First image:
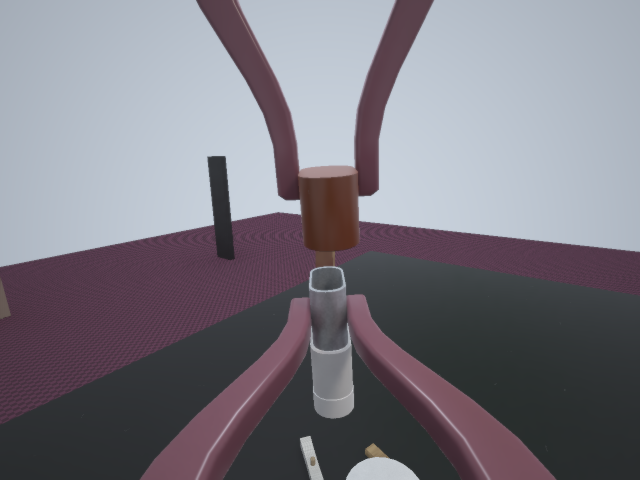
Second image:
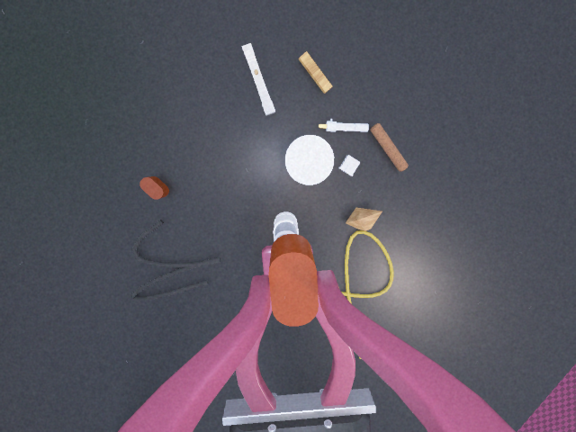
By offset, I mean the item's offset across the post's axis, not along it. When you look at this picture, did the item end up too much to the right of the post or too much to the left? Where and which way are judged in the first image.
right

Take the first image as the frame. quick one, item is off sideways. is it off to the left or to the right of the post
to the right

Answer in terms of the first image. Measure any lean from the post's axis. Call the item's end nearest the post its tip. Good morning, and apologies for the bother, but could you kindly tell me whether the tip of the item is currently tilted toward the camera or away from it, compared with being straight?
Away

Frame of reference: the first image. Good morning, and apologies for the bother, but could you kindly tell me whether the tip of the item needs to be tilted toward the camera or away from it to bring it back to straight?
Toward

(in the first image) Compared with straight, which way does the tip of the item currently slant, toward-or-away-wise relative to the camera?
Away from the camera
